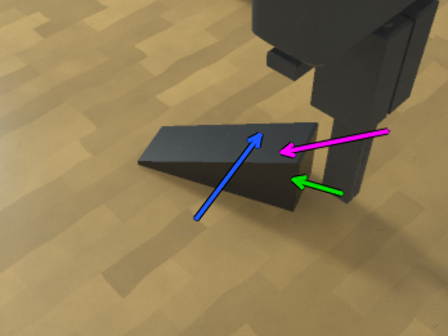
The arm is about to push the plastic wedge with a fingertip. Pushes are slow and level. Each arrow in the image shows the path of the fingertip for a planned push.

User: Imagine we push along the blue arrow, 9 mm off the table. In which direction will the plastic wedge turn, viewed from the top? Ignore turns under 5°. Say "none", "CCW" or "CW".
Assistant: CW
